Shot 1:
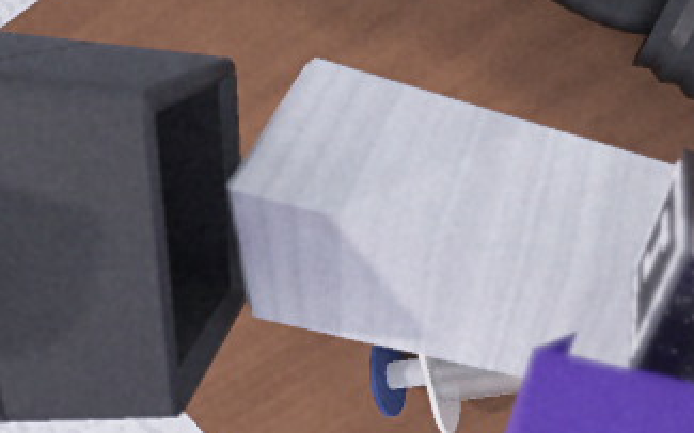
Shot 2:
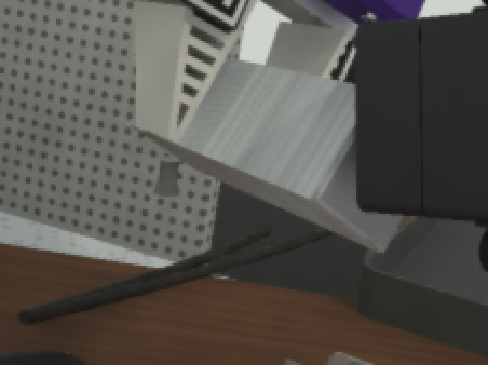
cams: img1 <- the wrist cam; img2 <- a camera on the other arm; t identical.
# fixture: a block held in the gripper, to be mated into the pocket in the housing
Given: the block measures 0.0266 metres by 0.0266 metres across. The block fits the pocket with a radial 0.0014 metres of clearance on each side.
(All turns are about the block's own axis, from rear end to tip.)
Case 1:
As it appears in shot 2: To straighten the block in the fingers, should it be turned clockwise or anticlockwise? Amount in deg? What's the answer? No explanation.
Anticlockwise, 11°
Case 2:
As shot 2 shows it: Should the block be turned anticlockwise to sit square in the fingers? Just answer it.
Yes
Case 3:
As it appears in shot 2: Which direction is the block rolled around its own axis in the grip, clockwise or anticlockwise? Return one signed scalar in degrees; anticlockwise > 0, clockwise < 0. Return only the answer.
-11
